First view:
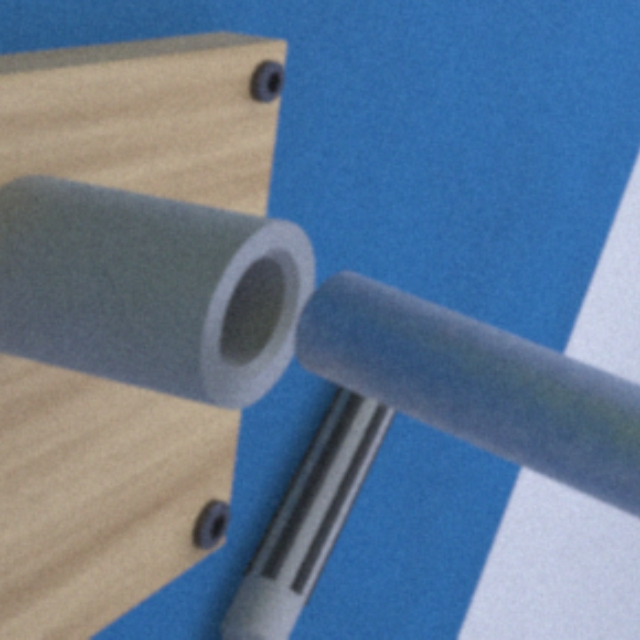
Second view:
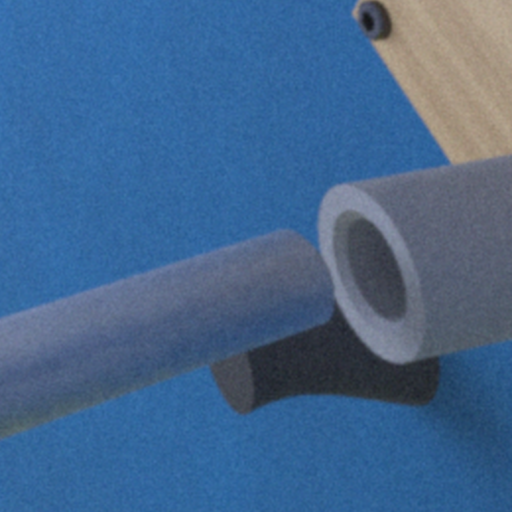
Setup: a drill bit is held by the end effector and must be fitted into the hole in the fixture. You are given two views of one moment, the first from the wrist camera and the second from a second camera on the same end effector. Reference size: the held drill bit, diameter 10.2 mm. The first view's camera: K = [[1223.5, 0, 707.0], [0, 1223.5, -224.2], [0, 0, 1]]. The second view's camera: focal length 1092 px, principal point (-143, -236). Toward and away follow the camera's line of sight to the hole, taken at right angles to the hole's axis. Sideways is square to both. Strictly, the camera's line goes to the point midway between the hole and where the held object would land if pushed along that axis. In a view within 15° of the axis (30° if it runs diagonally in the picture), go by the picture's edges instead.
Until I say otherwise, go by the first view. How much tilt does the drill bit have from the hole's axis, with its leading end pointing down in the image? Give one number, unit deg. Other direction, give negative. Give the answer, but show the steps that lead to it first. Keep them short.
Leading end at (323, 317)
30 mm back along its center line: (558, 415)
If it were straight, that would be at (582, 373)
The difference has a component of 45.9 px down in the image
At about 11.5 px/mm, that's 45.9 / 11.5 = 4.0 mm
Its tail end leans asin(4.0 / 30) = 8° that way, so its leading end points up in the image
So: -8
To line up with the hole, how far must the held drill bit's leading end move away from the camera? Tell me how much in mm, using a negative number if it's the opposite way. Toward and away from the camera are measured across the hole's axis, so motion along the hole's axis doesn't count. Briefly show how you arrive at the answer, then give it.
The first view: leading end at (323, 317), hole at (261, 313)
The second view: leading end at (307, 273), hole at (367, 271)
Let g be the gap along the axis, d the offset away from the first view's camera, and s the offset downward in the first view
s ≈ -0.9 mm
In the first view it looks 6.3 mm out along the axis: 0.84 g + 0.54 d = 6.3
In the second view it looks -0.9 mm across the axis (down is positive): -1.0 d + 0.02 s = -0.9
Solving: g = 6.9 mm, d = 0.9 mm
So: -0.9
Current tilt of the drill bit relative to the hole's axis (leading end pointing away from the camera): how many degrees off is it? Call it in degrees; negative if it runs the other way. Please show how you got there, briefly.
If it were straight, the drill bit would be seen about 60° from end-on
It's seen about 54° from end-on
Its tail end leans 60 - 54 = 6° closer to the camera, so its leading end points farther from the camera
So: 6
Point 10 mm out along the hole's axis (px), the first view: (341, 330)
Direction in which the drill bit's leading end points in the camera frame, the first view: [-0.89, -0.12, 0.44]
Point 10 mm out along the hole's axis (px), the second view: (289, 286)
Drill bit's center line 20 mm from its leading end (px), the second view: (162, 322)
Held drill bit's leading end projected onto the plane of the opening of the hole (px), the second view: (360, 263)
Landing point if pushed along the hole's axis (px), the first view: (269, 305)
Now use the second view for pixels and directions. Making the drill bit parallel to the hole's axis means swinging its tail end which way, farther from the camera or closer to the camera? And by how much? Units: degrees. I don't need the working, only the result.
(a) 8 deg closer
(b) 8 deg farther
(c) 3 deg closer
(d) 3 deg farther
b
